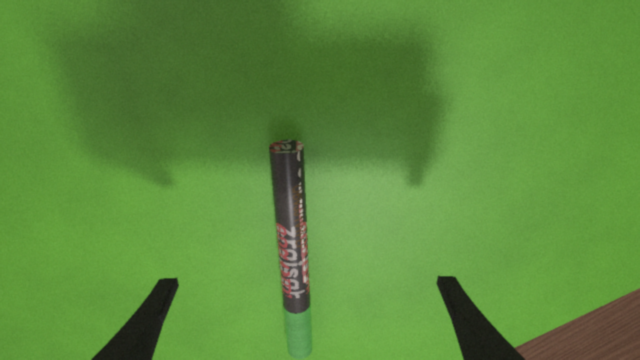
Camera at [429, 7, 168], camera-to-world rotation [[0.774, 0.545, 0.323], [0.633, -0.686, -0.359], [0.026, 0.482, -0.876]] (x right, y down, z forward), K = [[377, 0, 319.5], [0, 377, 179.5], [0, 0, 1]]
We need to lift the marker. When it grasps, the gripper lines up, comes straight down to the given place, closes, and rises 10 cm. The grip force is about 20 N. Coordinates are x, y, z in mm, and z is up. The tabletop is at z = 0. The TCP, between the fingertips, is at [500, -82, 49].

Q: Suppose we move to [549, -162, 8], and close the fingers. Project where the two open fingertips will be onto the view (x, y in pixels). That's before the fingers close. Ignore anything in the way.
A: [205, 345] and [377, 343]

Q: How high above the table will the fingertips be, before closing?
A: 8 mm

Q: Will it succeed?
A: Yes.

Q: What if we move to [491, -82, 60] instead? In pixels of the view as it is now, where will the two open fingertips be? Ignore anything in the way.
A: [148, 292] and [430, 289]

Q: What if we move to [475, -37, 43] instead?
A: [183, 167] and [476, 167]

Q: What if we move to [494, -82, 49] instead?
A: [164, 274] and [426, 272]

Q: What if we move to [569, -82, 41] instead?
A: [308, 334] and [525, 332]
